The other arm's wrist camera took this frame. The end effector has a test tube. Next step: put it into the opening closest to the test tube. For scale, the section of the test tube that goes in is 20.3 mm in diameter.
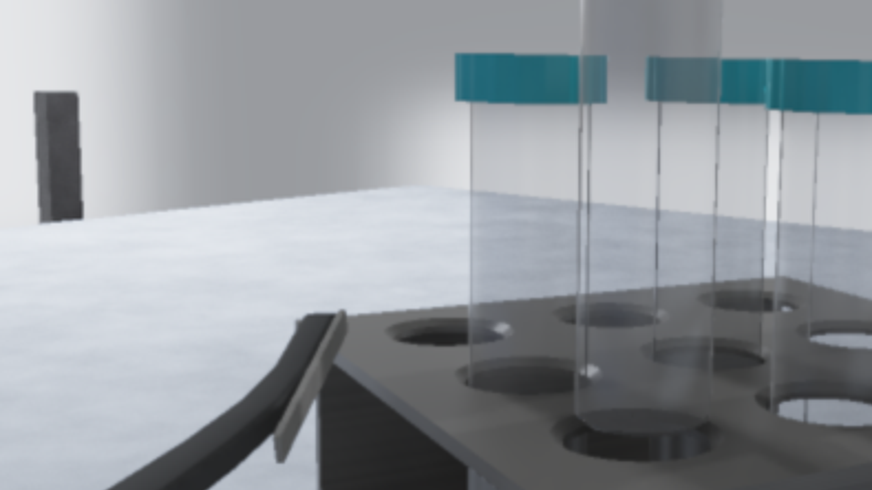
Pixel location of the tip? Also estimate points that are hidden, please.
[642, 417]
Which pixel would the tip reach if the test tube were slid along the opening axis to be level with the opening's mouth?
[642, 424]
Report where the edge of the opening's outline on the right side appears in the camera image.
[711, 434]
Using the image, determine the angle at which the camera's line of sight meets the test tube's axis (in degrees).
73°
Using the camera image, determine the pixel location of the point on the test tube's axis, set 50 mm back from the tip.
[650, 81]
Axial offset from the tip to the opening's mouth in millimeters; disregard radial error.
1.0 mm
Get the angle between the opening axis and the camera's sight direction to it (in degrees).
72°
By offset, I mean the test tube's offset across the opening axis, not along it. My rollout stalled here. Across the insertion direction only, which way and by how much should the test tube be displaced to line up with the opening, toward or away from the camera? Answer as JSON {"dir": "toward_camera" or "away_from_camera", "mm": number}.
{"dir": "toward_camera", "mm": 4.3}
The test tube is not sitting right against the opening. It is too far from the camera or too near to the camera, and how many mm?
Too far from the camera, by 4.3 mm.
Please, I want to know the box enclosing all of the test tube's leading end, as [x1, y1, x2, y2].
[582, 400, 703, 437]
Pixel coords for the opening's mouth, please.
[636, 433]
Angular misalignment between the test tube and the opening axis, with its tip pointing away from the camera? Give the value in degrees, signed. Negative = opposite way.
0
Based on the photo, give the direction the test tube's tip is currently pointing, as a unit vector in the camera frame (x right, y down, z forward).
[-0.02, 0.99, 0.14]
